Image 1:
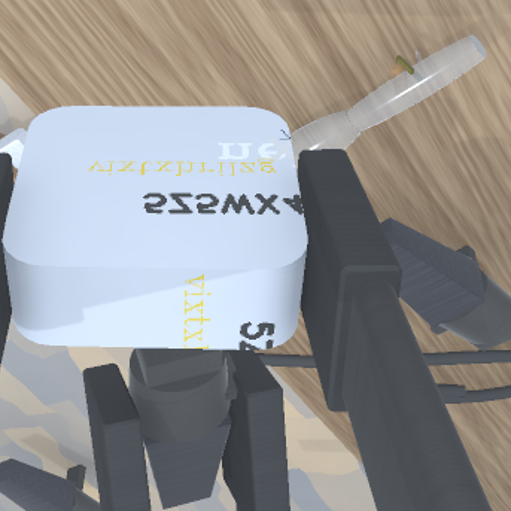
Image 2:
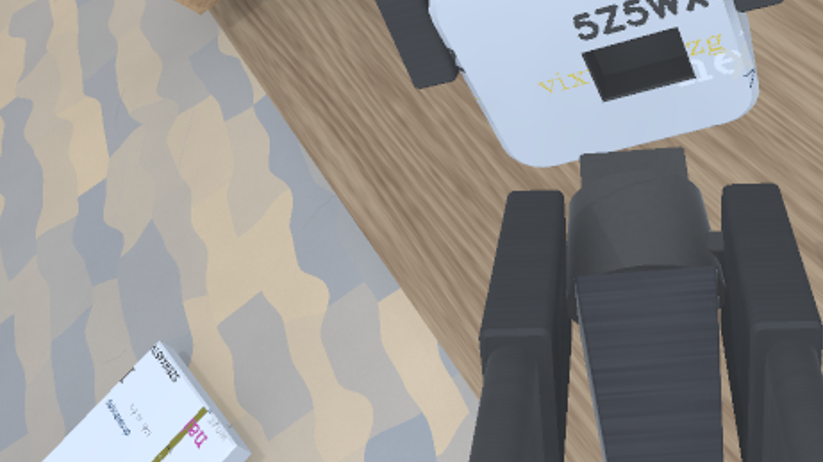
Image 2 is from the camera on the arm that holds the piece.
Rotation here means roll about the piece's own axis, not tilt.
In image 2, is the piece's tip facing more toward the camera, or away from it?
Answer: away
